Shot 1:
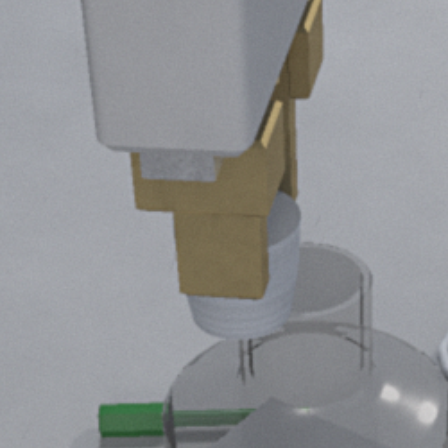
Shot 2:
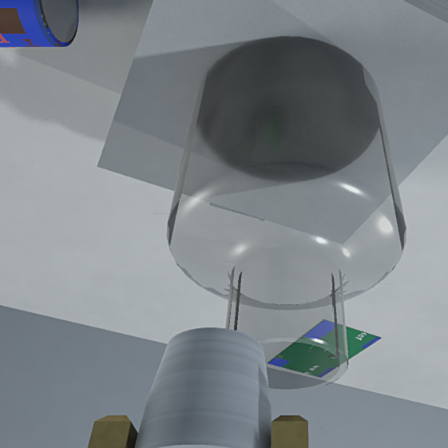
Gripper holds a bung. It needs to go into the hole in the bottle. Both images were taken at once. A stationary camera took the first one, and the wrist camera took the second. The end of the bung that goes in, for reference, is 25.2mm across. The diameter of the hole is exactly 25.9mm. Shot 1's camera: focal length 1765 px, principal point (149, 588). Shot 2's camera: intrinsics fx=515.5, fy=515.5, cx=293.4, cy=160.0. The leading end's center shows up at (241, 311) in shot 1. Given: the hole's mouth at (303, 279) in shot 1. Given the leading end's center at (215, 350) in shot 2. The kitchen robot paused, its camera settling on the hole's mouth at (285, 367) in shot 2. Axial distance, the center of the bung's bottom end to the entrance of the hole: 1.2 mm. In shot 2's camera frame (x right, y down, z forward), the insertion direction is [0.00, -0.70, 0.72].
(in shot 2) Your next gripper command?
Move the bung 16.1 mm right and 9.5 mm farther from the camera. Then slide it straight in.

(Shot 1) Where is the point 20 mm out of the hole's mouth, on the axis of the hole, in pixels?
(301, 199)

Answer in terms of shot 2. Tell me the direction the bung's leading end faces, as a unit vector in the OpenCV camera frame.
[0.00, -0.70, 0.72]

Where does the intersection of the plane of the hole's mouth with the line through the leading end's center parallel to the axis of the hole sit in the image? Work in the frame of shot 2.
(216, 345)

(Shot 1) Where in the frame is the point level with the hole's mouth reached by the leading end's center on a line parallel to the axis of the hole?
(241, 315)

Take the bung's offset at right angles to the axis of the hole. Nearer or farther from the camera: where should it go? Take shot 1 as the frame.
farther

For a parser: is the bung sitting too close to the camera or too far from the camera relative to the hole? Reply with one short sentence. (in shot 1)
It is too close to the camera.
